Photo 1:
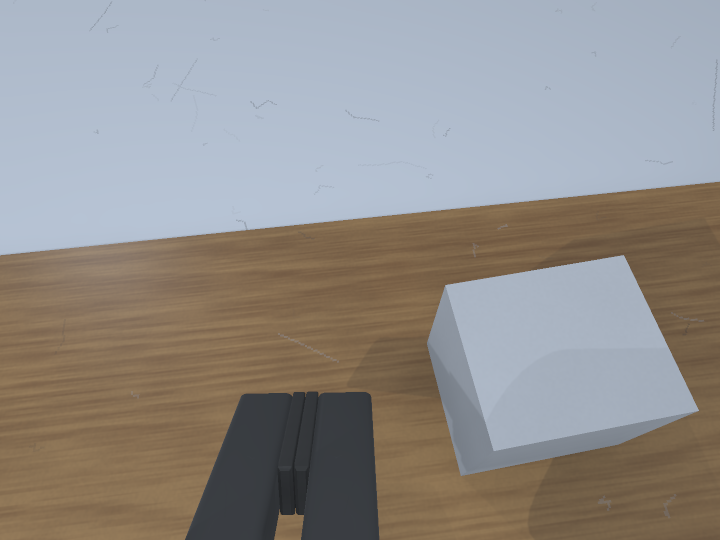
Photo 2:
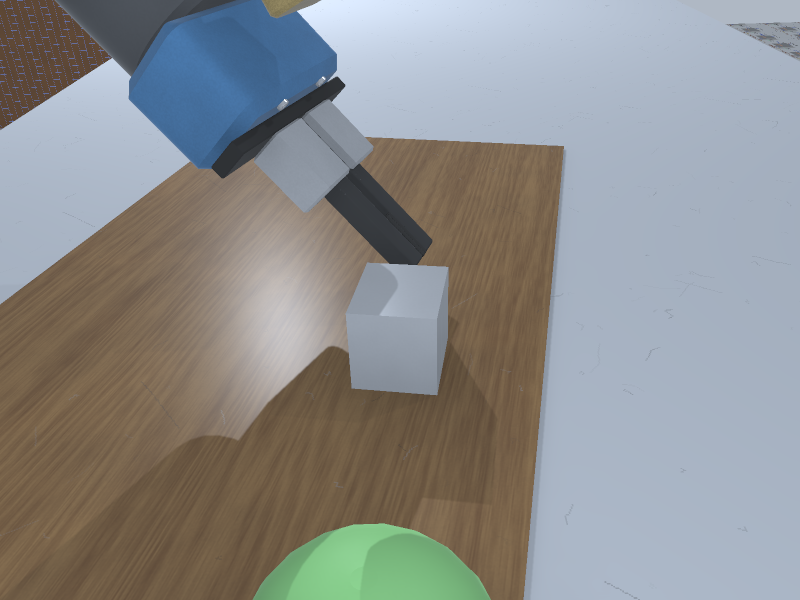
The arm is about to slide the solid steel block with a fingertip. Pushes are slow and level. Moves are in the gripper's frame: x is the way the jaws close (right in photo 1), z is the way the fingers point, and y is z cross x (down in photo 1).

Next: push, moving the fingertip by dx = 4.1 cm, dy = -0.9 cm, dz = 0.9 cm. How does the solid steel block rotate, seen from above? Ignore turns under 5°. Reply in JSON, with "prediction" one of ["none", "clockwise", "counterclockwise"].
{"prediction": "clockwise"}

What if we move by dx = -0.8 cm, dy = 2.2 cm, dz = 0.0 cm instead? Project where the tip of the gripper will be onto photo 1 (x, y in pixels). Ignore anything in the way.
(272, 504)

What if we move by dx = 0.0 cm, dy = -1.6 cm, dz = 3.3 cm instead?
(316, 277)

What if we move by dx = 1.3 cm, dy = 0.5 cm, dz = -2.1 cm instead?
(381, 512)

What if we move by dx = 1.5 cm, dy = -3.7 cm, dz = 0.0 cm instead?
(385, 220)

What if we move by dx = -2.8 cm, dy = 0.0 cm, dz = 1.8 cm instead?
(188, 369)
